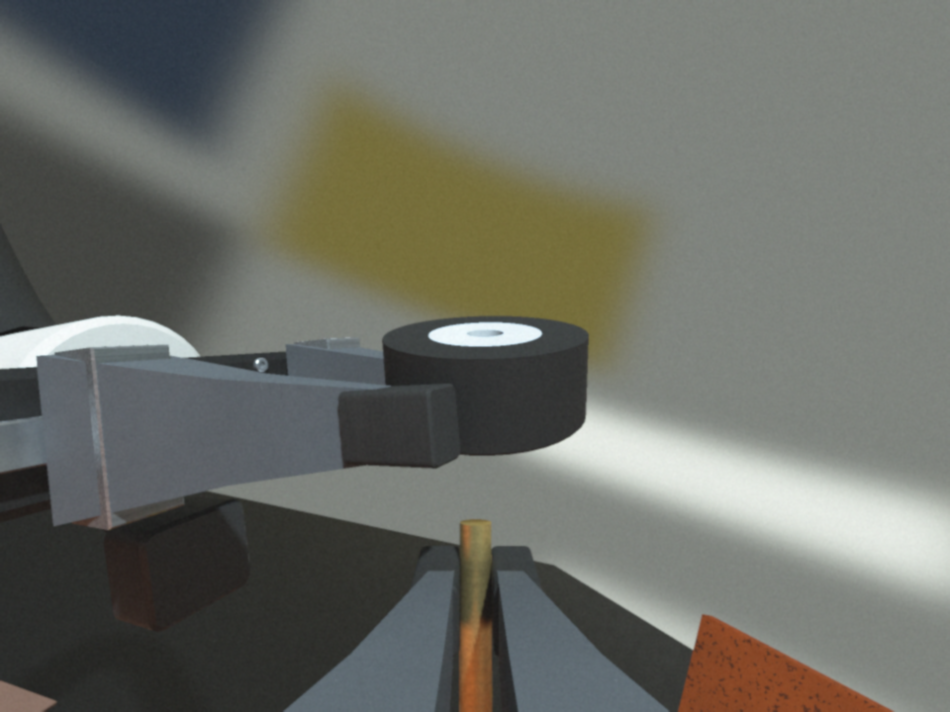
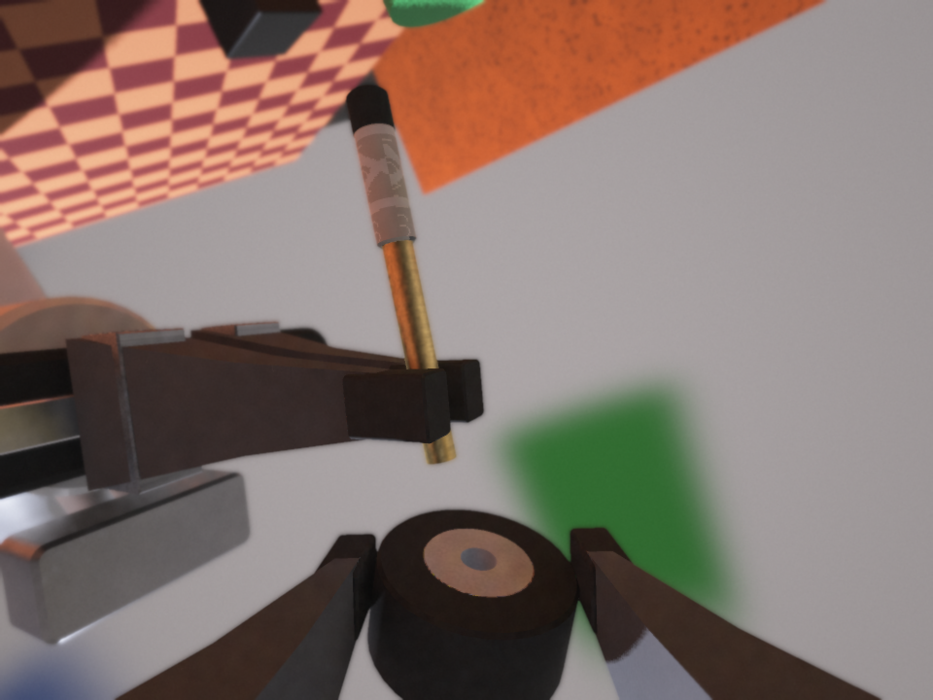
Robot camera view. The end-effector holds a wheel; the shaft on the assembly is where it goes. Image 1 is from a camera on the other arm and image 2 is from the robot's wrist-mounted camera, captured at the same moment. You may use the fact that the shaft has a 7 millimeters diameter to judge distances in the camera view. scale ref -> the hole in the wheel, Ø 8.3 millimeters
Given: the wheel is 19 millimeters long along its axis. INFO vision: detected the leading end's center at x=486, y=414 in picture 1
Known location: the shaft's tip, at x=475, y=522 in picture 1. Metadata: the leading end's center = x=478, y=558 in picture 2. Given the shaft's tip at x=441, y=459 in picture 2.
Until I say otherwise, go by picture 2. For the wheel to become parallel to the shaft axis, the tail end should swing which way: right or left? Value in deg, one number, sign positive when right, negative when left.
19
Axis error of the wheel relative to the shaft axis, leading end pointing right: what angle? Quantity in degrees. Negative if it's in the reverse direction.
19
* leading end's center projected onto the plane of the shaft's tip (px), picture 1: x=486, y=519
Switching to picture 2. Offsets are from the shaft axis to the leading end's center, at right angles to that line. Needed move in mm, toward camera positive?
1 mm
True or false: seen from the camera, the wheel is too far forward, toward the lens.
False
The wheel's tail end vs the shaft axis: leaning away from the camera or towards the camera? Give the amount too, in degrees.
11 degrees away
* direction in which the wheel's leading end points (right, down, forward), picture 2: [0.15, -0.97, -0.17]
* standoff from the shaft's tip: 24 mm
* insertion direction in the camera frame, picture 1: [0.00, 0.99, -0.13]
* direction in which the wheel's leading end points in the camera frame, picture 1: [0.02, 0.97, 0.25]
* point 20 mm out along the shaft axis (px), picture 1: x=475, y=430
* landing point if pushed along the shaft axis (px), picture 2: x=457, y=455
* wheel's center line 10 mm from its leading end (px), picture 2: x=472, y=598
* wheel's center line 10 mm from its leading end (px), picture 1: x=485, y=373
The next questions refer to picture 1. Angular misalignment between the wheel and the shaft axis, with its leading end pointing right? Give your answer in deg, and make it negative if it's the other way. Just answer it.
1
